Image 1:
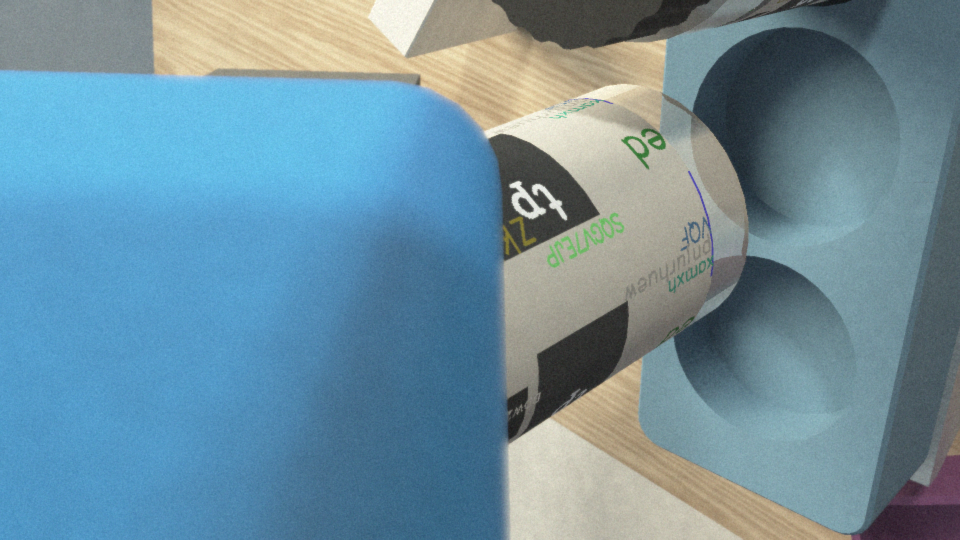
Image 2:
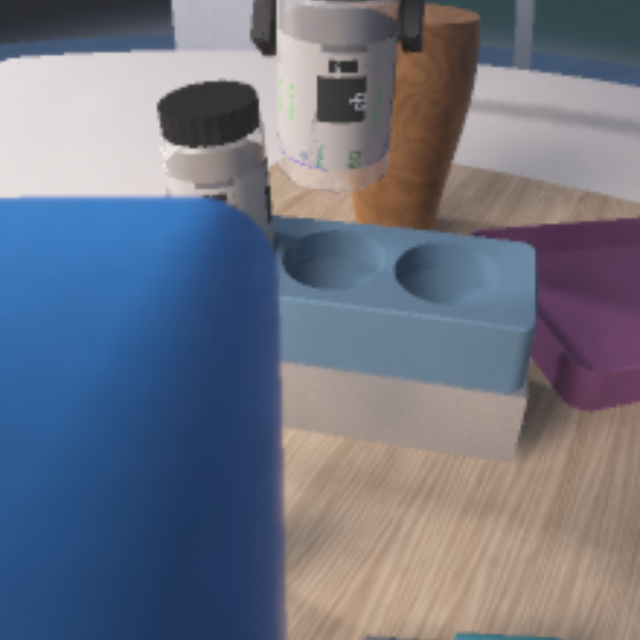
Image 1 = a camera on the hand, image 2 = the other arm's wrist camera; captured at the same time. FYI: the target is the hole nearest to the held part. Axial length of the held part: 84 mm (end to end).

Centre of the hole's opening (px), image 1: [786, 140]
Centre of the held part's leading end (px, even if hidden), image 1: [647, 203]
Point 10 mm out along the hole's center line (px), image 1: [761, 151]
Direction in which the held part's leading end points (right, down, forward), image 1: [0.74, -0.37, 0.56]
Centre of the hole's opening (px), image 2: [334, 258]
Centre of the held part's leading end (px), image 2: [333, 165]
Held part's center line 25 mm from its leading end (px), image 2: [335, 106]
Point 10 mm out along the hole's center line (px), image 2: [333, 238]
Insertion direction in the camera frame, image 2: [0.09, 0.74, 0.67]
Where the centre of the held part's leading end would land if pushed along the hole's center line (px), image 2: [336, 261]
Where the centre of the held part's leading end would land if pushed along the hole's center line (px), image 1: [777, 145]

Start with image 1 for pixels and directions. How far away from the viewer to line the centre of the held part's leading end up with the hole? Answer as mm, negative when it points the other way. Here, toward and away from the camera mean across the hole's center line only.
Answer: -2.2

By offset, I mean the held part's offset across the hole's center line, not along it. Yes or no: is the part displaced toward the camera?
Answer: No

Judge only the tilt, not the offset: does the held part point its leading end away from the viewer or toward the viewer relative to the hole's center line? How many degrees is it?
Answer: Toward, 6 deg

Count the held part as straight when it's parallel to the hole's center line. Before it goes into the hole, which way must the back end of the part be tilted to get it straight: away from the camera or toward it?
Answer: The back end must be tilted 6° toward the camera.

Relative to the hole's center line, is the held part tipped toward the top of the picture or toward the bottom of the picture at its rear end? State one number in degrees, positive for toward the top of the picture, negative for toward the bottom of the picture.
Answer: -2

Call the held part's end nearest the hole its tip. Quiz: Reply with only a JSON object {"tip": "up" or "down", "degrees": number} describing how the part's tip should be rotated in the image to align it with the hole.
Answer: {"tip": "down", "degrees": 2}

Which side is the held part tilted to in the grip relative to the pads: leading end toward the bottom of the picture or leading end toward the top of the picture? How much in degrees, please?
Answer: Up, 9 deg

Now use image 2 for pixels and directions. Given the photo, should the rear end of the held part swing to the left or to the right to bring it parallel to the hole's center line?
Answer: Left

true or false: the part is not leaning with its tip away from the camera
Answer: false
